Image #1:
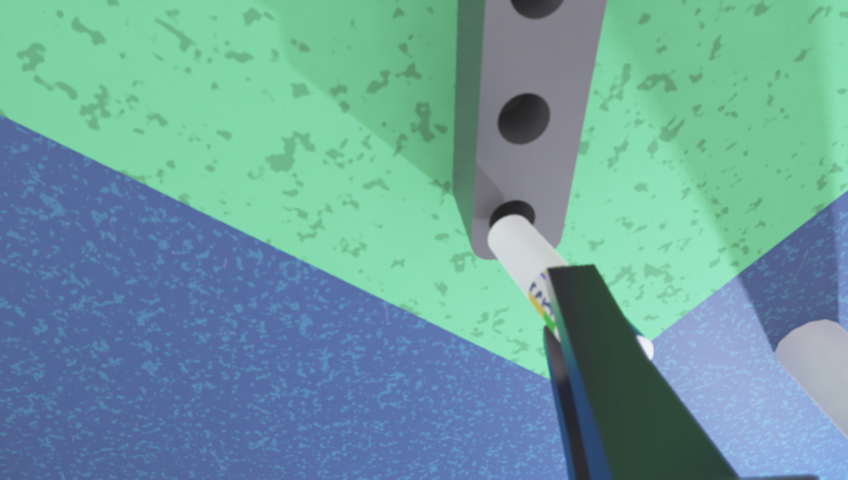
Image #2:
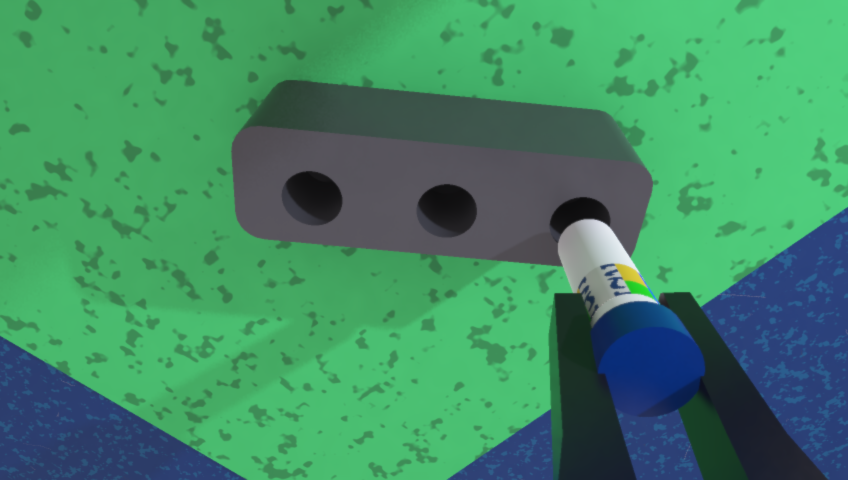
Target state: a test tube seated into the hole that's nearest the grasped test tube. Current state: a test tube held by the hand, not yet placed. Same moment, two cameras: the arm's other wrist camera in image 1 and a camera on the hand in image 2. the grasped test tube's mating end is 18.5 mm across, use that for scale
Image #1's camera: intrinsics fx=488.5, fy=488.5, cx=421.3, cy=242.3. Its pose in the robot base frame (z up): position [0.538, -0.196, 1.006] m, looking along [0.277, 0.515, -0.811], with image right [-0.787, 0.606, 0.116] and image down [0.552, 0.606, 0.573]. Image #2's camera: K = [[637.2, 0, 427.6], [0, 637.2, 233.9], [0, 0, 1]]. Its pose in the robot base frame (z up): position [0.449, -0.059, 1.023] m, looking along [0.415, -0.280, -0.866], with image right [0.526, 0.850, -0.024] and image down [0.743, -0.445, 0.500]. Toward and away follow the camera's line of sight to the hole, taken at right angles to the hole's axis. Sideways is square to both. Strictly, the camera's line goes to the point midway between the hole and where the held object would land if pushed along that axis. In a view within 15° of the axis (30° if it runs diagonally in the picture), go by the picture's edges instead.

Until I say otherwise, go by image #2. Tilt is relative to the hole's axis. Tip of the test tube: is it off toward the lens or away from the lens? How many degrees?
Away from the lens, 10°
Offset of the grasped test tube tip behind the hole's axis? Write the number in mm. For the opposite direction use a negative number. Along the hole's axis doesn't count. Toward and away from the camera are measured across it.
3.9
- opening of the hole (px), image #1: [512, 220]
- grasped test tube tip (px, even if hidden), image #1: [508, 234]
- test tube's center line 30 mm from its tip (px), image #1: [543, 276]
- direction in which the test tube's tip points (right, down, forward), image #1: [-0.28, -0.52, 0.81]
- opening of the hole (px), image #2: [579, 224]
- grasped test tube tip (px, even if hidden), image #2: [586, 245]
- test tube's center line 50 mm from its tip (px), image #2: [623, 318]
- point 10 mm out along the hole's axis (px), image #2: [585, 239]
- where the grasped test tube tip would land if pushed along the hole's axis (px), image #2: [582, 233]
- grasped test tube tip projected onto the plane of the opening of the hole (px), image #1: [503, 224]
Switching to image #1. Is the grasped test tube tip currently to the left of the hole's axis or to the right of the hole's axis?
left
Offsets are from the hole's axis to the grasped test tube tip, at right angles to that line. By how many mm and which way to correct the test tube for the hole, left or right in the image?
3.9 mm right
